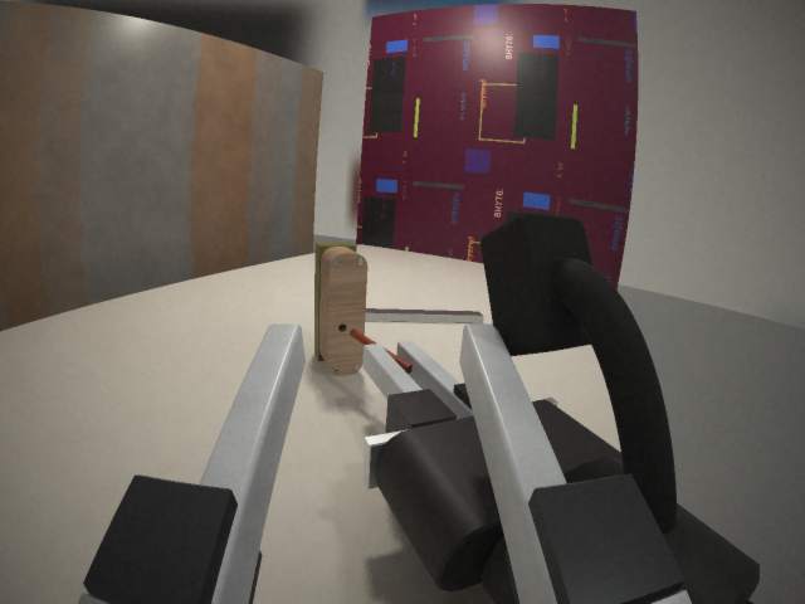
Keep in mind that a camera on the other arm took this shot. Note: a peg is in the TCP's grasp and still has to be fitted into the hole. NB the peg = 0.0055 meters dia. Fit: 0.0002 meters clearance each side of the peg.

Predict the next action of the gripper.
Swing the peg's tail end 17.7° left and 4.8° toward the top of the picture, pivoting on its tip. Shift the peg 2 mm left and 4 mm toward the bottom of the picture. Then slide it straight in.
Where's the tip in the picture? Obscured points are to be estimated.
[353, 332]
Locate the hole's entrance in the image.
[342, 328]
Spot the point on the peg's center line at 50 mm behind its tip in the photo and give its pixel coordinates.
[402, 364]
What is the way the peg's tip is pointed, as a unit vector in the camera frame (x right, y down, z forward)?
[-0.64, -0.33, 0.69]
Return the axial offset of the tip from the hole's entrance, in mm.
20 mm
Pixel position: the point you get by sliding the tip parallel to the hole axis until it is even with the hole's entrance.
[345, 323]
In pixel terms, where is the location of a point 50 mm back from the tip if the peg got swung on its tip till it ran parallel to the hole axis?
[379, 364]
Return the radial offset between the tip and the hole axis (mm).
4 mm
